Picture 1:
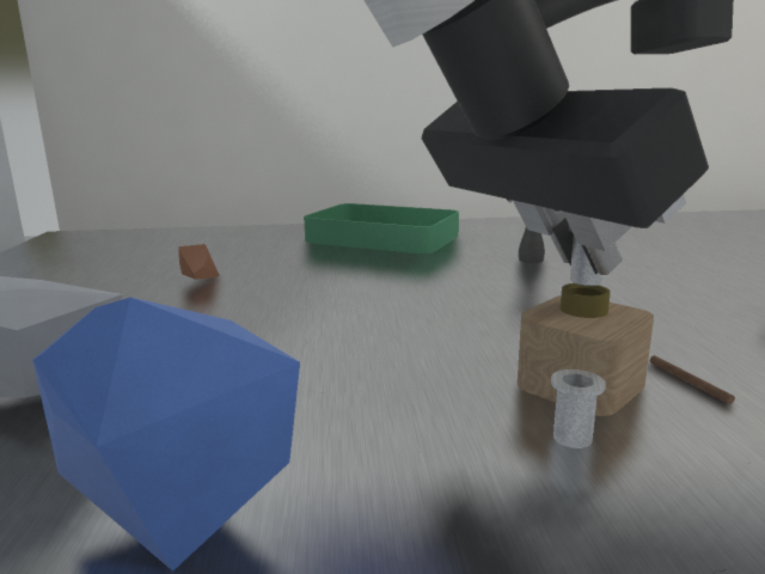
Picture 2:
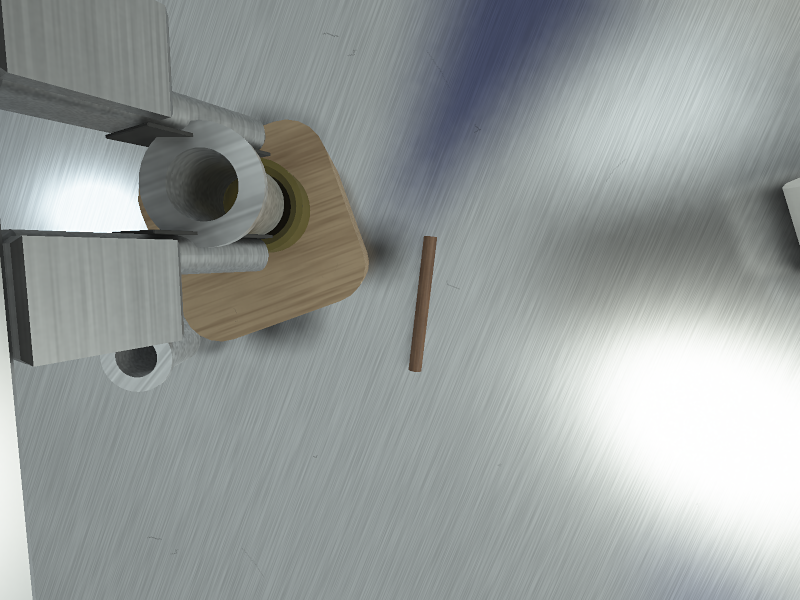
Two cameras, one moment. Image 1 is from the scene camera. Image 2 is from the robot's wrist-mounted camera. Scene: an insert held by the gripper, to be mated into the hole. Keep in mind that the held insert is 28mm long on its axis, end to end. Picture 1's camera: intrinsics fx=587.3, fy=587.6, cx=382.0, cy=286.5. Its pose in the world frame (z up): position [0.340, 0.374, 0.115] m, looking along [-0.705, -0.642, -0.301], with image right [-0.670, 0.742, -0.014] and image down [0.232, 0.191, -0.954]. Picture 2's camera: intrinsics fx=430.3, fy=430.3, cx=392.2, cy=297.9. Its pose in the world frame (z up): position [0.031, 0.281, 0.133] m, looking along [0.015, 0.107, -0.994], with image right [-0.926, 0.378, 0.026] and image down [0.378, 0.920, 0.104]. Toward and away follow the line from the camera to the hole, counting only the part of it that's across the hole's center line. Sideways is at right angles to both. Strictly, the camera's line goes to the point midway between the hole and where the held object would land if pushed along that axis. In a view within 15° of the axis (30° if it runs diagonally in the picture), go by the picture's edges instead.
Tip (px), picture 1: (586, 280)
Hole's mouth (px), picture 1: (585, 289)
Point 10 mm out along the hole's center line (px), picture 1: (587, 270)
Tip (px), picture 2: (250, 203)
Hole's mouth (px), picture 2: (255, 205)
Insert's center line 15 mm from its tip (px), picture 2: (228, 194)
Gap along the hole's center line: 4.8 mm
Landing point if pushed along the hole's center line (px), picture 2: (255, 205)
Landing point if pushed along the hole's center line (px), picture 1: (585, 289)
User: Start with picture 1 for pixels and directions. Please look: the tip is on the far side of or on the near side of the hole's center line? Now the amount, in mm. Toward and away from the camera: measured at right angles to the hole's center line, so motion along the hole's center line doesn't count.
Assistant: 0.0 mm
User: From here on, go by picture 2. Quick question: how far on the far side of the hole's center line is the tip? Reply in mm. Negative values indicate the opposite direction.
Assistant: 0.0
